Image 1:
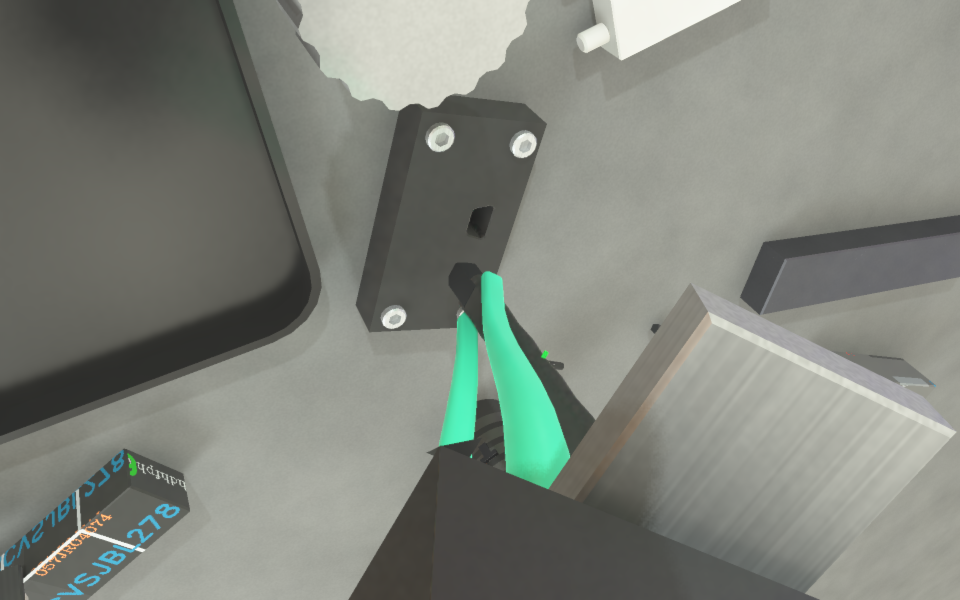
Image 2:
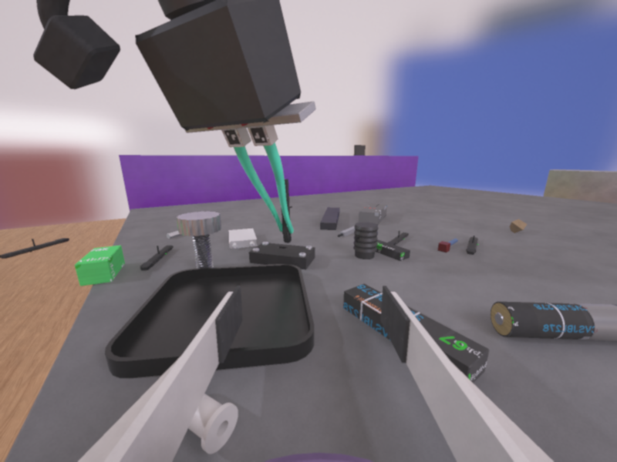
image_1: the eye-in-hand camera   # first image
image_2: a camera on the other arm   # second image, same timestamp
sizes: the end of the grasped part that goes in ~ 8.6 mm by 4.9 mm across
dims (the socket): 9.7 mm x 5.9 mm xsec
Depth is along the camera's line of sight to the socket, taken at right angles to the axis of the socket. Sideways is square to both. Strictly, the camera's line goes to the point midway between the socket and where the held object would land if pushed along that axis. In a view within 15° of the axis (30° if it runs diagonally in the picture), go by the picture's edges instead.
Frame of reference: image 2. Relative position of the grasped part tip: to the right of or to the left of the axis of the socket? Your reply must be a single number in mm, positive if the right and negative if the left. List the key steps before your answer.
Tip at (287, 242), socket at (282, 247)
Gap along the axis ≈ 9.1 mm
Pushed straight in, it lands at (287, 250)
Its miss has a component of 4.9 px to the right
Scale that way ≈ 0.93 px/mm
Offset = 4.9 / 0.93 = 5.3 mm
So: 5.3
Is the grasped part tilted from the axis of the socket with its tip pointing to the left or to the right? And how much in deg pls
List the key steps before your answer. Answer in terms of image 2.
Tip at (287, 242)
10 mm back along its center line: (286, 233)
If it were straight, that would be at (286, 233)
The difference has a component of 0.2 px to the left
At about 0.96 px/mm, that's 0.2 / 0.96 = 0.2 mm
Its tail end leans asin(0.2 / 10) = 1° that way, so its tip points to the right
So: Right, 1°
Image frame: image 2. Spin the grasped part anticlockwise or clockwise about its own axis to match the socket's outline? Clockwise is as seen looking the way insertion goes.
Anticlockwise
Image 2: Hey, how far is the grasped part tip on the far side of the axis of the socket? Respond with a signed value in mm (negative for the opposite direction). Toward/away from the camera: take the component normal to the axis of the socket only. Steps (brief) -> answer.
Image 2: tip at (287, 242), socket at (282, 247)
Image 1: tip at (457, 271), socket at (479, 222)
Let g be the gap along the axis, d the offset away from image 2's camera, and s the offset to the right in image 2
s ≈ 5.3 mm
In image 2 it looks 5.0 mm out along the axis: 0.94 g + 0.33 d = 5.0
In image 1 it looks -12.1 mm across the axis (right is positive): 0.9 d - 0.44 s = -12.1
Solving: g = 9.1 mm, d = -10.9 mm
So: -10.9
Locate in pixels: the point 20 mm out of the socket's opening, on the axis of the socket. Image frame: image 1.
(514, 265)
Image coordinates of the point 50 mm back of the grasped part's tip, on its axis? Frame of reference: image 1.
(553, 402)
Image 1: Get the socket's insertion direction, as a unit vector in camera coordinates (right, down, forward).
[-0.41, -0.58, 0.70]
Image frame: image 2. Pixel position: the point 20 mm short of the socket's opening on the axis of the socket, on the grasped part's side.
(281, 229)
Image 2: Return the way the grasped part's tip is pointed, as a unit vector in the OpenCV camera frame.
[0.02, 0.96, 0.27]
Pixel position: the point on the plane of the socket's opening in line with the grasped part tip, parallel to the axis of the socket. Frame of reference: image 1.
(443, 251)
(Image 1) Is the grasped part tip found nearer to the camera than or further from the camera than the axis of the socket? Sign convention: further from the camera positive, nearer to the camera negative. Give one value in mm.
0.5
